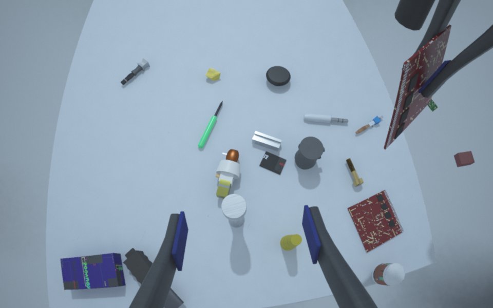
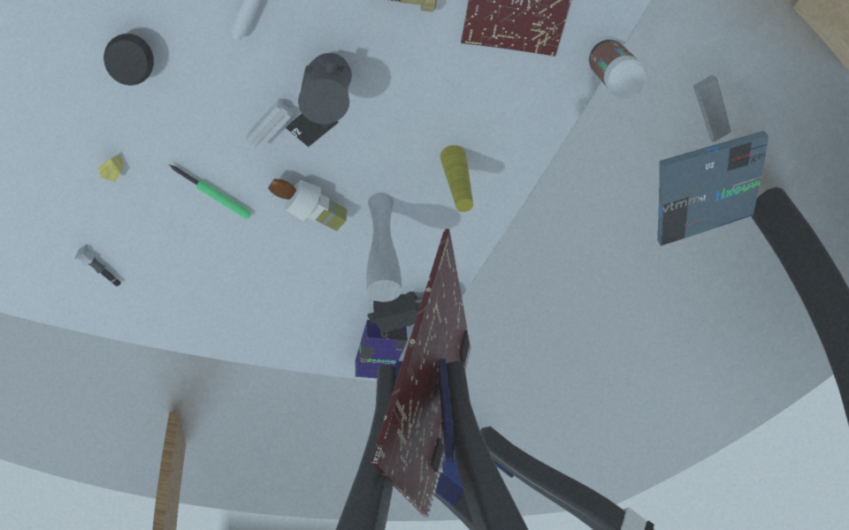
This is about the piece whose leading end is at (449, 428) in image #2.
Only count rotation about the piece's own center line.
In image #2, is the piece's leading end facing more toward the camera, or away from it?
Away

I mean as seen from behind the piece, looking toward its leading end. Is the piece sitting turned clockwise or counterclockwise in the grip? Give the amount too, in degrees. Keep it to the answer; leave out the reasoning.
Clockwise, 18°
